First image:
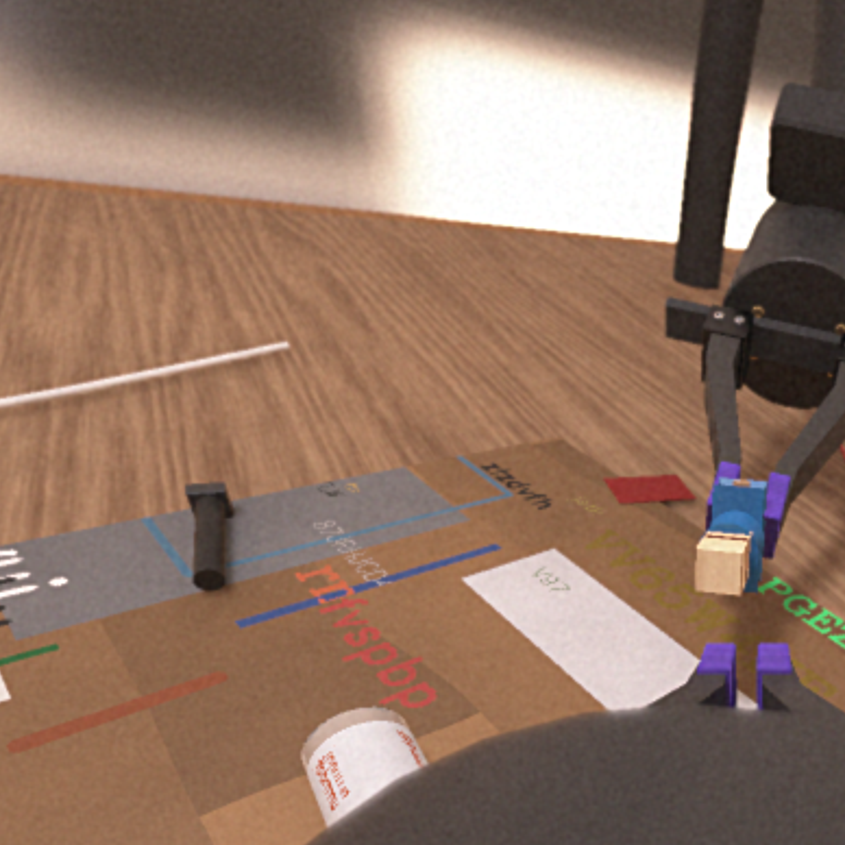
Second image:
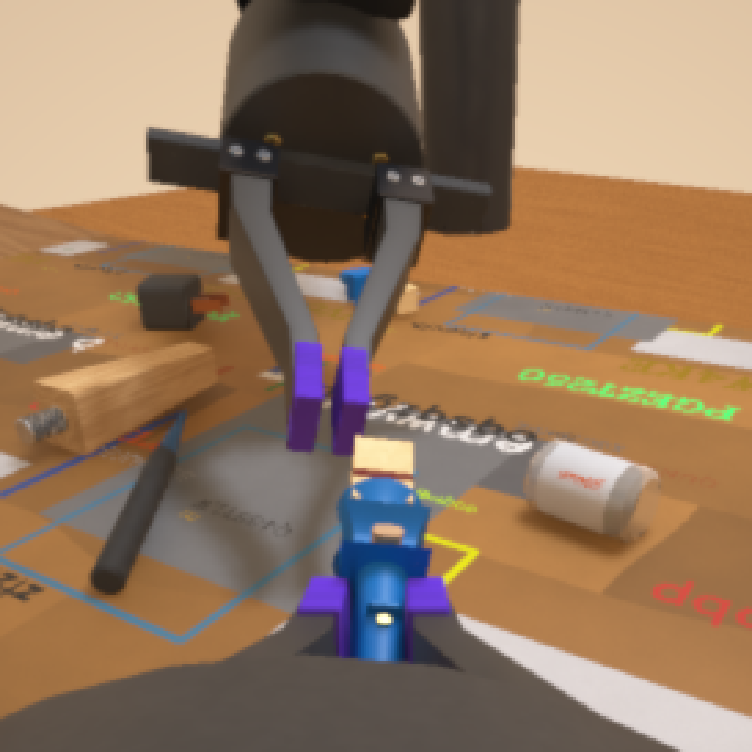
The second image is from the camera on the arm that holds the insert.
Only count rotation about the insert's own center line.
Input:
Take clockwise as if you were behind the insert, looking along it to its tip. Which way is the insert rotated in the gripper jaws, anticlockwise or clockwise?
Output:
Clockwise
